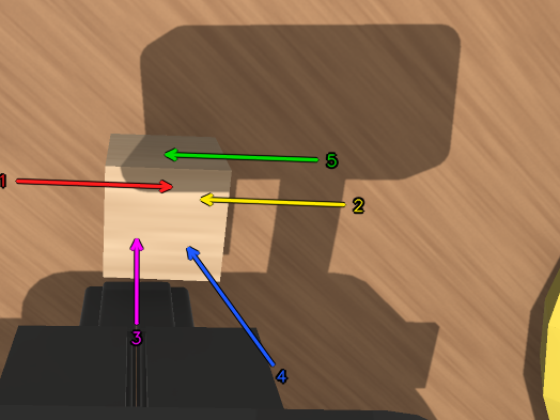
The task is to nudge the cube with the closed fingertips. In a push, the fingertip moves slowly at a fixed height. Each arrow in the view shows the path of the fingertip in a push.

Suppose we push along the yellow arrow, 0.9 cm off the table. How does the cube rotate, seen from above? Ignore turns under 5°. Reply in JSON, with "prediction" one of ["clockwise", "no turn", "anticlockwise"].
{"prediction": "no turn"}

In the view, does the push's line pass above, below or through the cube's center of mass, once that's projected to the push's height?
Through it

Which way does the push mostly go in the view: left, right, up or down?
left

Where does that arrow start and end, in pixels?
From [343, 204] to [202, 199]
